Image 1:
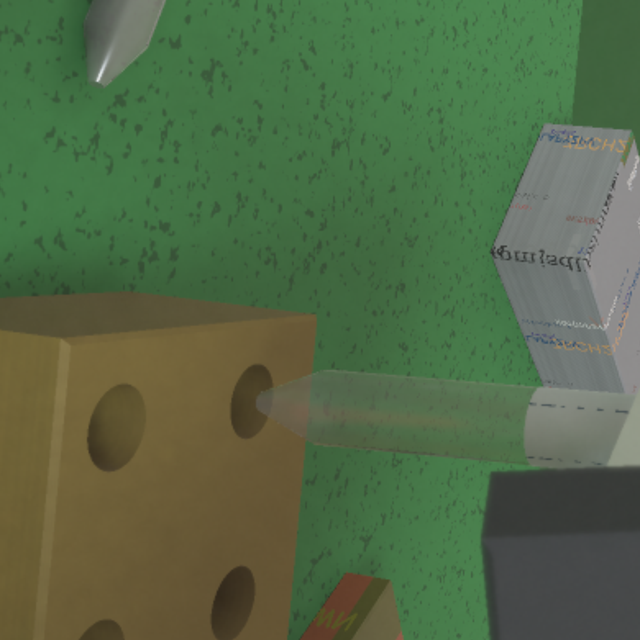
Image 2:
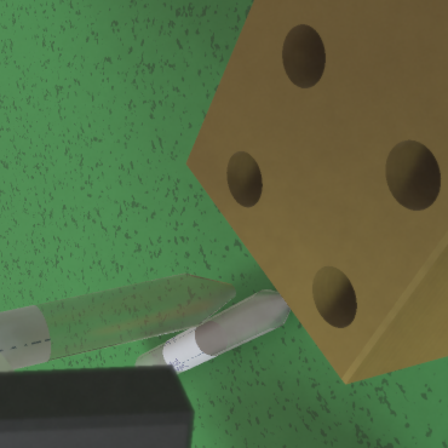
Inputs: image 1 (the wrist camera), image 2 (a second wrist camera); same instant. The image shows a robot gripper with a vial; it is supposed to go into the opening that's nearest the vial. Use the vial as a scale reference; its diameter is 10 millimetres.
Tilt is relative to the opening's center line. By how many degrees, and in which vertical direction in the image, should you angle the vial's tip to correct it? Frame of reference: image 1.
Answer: 3° up
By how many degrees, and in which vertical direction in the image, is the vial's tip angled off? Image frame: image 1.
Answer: 3° down
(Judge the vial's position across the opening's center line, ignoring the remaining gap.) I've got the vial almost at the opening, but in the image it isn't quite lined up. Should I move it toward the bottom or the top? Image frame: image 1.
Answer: bottom
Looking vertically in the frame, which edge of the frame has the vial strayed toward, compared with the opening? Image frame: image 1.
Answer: The top edge
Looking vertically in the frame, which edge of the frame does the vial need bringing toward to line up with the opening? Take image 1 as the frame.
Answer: The bottom edge
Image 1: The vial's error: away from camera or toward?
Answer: Away from the camera.
